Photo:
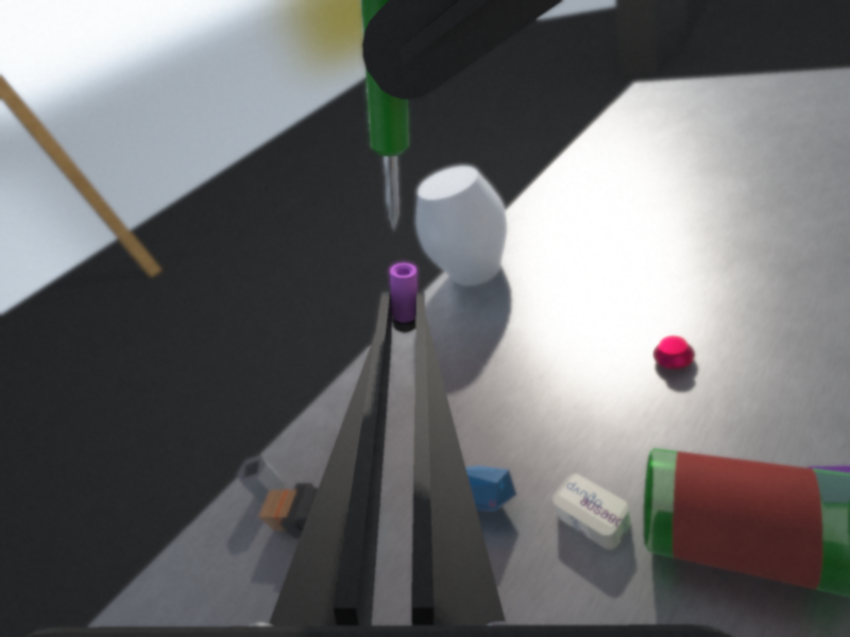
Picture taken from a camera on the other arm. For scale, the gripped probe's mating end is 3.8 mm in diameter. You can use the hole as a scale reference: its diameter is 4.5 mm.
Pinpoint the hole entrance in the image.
(403, 270)
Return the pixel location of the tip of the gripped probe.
(393, 230)
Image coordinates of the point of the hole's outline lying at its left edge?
(396, 270)
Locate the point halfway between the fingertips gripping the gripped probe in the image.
(378, 71)
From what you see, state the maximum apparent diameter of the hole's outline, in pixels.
14
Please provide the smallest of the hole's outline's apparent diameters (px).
8
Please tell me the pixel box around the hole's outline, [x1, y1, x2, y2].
[396, 266, 410, 274]
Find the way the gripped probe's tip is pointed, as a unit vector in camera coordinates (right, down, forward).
[0.00, 0.77, 0.64]
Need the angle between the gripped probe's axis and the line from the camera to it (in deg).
60
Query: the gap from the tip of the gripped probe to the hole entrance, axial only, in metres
0.0141
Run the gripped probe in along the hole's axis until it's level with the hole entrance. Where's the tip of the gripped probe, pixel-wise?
(395, 269)
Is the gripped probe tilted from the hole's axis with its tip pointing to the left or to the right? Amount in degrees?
0 deg
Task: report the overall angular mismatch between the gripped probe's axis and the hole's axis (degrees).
1
